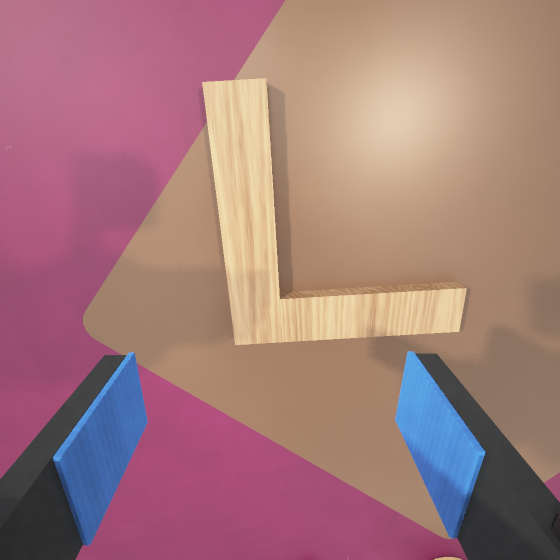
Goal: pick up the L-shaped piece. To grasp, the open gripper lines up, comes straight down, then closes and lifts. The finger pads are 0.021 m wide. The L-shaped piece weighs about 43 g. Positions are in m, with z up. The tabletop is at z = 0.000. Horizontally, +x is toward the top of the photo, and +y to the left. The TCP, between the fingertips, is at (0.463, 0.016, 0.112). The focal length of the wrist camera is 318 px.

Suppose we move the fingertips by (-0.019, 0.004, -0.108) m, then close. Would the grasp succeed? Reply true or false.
false

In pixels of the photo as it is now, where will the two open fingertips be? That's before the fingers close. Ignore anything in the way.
(211, 288) and (321, 288)

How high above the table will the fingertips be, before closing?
0.004 m

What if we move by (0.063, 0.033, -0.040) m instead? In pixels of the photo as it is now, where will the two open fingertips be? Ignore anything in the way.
(44, 118) and (266, 120)

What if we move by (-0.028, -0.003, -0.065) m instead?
(210, 342) and (346, 342)

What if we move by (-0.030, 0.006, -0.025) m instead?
(166, 409) and (346, 407)

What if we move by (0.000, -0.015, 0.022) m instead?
(177, 472) and (524, 467)

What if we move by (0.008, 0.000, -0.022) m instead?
(165, 315) and (377, 315)

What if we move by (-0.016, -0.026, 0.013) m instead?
(246, 481) and (522, 477)

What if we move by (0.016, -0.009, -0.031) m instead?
(198, 280) and (397, 280)
